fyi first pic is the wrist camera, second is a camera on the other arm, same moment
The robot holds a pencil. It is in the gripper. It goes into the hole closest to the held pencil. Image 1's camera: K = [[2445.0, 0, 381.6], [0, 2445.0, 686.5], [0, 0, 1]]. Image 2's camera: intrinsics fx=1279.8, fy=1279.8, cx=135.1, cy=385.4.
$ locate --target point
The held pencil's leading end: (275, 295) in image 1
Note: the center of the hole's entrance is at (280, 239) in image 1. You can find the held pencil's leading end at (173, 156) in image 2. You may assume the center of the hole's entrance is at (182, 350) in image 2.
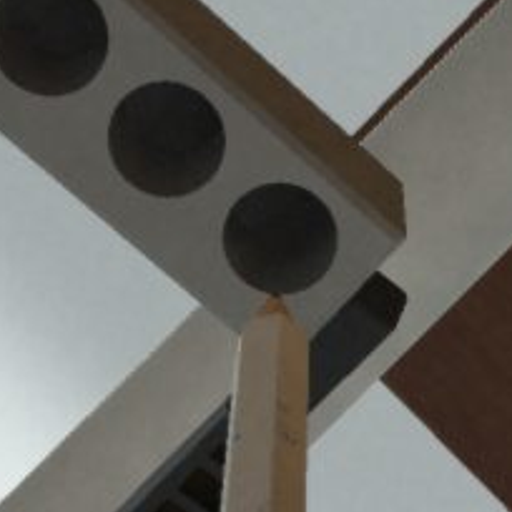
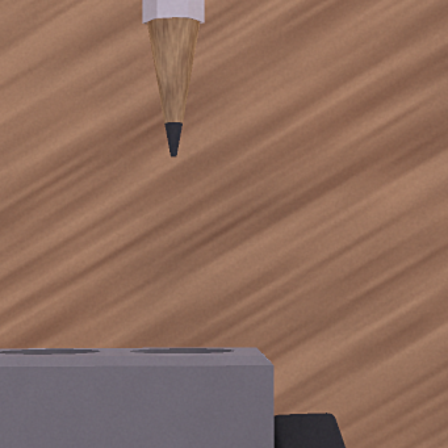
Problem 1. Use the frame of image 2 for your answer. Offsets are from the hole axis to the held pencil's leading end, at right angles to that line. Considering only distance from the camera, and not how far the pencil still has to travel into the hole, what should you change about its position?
Move it closer to the camera

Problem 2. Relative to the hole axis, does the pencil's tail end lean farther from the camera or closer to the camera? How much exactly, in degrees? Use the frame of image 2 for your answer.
0 degrees
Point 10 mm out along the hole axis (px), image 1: (278, 262)
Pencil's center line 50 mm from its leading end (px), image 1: (266, 448)
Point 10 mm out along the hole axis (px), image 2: (181, 282)
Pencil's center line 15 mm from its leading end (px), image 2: (173, 52)
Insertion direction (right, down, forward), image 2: [0.01, 1.00, 0.08]
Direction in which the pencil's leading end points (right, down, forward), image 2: [0.00, 1.00, 0.07]
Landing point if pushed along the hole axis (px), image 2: (174, 350)
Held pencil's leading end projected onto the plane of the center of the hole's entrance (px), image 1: (280, 226)

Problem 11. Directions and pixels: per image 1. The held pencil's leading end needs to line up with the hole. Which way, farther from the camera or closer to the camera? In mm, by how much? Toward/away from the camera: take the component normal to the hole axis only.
Farther, 1.7 mm

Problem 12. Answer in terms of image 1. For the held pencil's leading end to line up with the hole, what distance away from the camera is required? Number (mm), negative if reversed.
1.7
